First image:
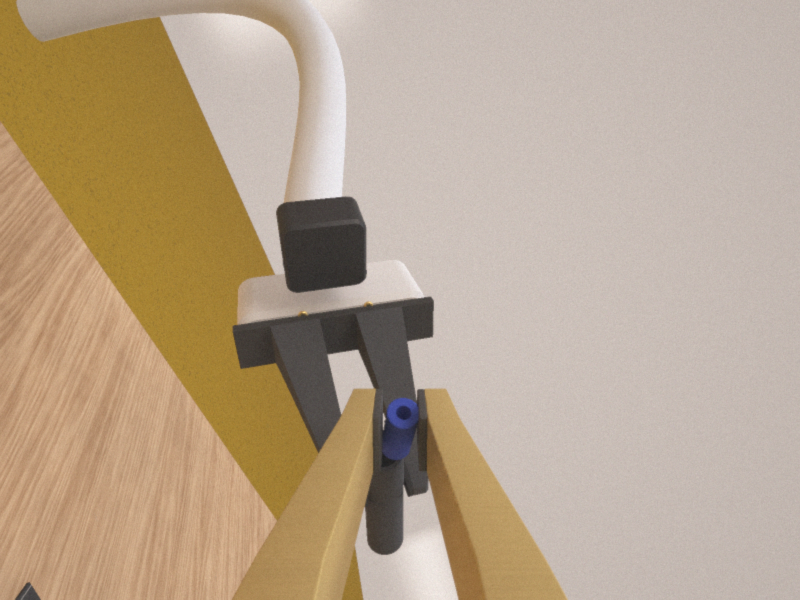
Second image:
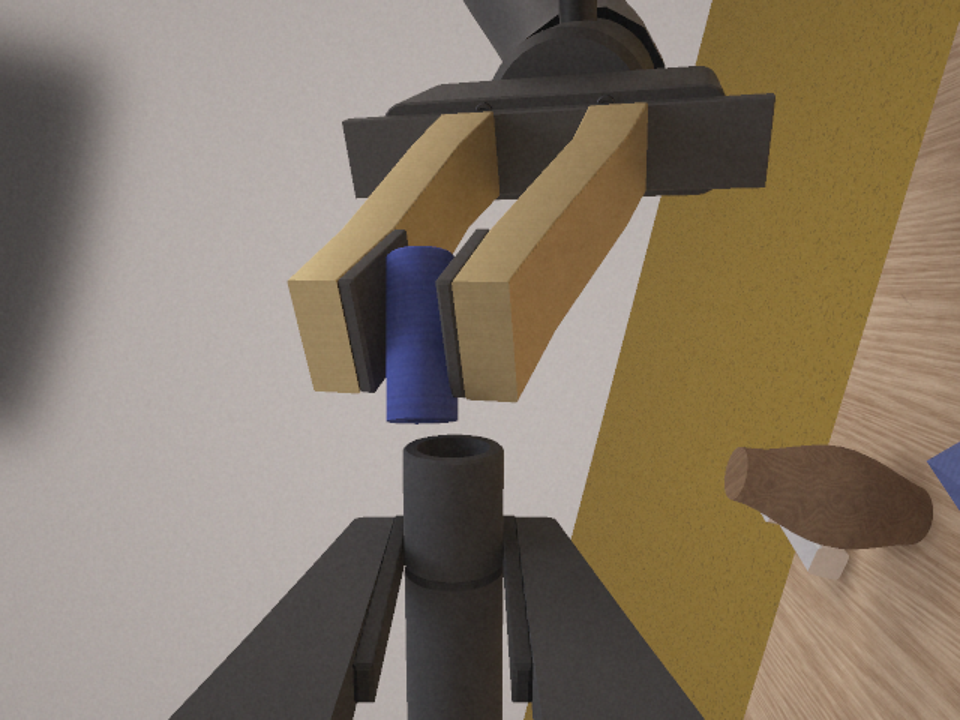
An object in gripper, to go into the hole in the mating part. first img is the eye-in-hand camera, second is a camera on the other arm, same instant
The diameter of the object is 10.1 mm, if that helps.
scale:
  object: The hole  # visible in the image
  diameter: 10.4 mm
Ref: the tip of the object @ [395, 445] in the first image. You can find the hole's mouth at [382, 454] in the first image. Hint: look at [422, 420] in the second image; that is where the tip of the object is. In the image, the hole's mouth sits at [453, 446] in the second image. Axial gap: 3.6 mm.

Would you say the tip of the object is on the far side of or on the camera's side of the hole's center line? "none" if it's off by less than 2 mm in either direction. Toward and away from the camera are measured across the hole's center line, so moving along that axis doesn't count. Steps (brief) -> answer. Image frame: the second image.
The second image: tip at [422, 420], hole at [453, 446]
The first image: tip at [395, 445], hole at [382, 454]
Let g be the gap along the axis, d the offset away from the second image's camera, and s the offset to the right in the second image
s ≈ -4.3 mm
In the second image it looks 3.7 mm out along the axis: 0.96 g + 0.28 d + 0.01 s = 3.7
In the first image it looks 2.7 mm out along the axis: 0.64 g - 0.73 d - 0.21 s = 2.7
Solving: g = 3.7 mm, d = 0.8 mm
Final answer: none
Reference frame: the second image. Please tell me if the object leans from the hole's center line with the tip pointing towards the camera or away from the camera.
towards
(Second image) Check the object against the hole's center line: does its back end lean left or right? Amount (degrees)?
0°
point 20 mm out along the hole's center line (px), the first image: [381, 411]
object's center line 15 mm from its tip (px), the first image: [400, 425]
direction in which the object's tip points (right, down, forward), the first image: [-0.11, 0.62, 0.77]
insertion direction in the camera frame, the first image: [0.00, 0.84, 0.55]
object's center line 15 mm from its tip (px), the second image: [421, 317]
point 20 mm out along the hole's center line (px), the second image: [452, 304]
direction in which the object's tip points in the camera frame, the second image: [0.02, 0.98, -0.18]
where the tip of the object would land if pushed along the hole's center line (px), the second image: [422, 446]
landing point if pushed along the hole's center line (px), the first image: [395, 452]
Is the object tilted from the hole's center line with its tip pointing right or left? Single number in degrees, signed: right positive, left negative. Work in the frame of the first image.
-6
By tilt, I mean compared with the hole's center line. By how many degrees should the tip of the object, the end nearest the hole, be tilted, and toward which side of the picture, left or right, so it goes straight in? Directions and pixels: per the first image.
6° to the right
